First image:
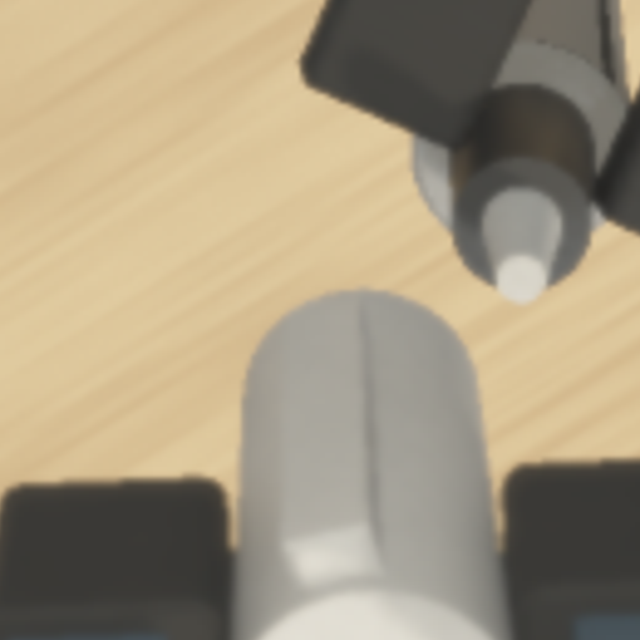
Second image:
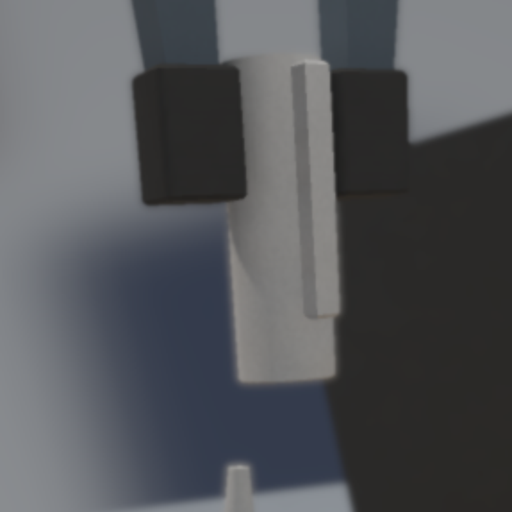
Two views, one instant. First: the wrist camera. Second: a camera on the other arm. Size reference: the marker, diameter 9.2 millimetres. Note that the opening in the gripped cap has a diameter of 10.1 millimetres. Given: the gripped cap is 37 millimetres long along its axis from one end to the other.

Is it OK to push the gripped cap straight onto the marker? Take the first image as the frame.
No. Tilt the gripped cap's back end 4° to the left, pivoting on its leading end. Move the gripped cap 8 mm to the right and 4 mm toward the viewer. Then guide it straight on.
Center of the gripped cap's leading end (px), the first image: (361, 398)
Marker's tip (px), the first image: (521, 279)
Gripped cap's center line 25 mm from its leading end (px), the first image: (369, 599)
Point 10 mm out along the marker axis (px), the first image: (520, 343)
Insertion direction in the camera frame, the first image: [0.02, -0.42, 0.91]
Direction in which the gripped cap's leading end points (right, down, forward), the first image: [-0.04, -0.41, 0.91]
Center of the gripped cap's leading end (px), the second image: (287, 378)
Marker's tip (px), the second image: (238, 467)
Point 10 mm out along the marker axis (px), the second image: (237, 386)
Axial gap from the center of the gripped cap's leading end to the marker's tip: 11 mm
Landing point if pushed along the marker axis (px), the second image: (287, 460)
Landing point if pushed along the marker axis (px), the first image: (370, 328)
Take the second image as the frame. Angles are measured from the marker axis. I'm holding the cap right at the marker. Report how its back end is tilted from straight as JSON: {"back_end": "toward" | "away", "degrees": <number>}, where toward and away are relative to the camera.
{"back_end": "toward", "degrees": 2}
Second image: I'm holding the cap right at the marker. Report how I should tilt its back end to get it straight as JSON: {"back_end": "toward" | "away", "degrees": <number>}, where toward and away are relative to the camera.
{"back_end": "away", "degrees": 2}
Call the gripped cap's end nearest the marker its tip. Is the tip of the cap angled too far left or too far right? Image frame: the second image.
Too far right
